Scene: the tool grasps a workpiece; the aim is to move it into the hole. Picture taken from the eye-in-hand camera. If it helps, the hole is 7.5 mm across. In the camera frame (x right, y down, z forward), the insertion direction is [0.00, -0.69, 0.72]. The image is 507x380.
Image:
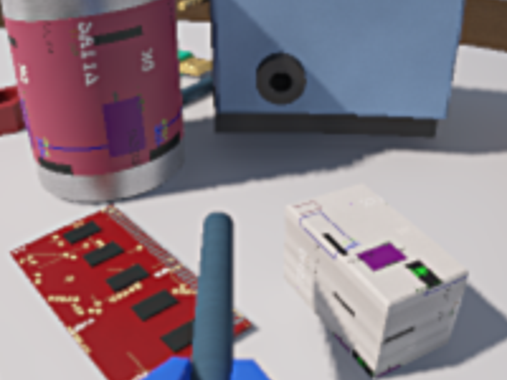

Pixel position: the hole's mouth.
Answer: (281, 82)
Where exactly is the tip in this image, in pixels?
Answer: (218, 224)
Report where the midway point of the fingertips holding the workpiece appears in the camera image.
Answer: (213, 371)
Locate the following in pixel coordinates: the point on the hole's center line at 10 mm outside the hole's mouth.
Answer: (281, 93)
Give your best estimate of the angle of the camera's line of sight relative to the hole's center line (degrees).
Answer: 22°
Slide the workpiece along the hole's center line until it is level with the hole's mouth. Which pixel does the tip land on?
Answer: (233, 83)
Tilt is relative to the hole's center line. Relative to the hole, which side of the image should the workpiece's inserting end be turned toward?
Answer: Right
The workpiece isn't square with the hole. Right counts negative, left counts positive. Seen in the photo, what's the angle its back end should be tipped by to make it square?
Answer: 2°
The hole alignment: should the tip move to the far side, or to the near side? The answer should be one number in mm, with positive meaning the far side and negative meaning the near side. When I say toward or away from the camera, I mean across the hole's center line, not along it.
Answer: -0.8
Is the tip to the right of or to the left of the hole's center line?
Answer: left
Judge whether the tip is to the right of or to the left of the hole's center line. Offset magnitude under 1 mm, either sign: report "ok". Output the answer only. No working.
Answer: left
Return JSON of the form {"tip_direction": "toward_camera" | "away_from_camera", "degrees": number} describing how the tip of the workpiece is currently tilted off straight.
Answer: {"tip_direction": "away_from_camera", "degrees": 5}
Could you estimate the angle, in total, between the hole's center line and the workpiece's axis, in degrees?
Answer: 5°
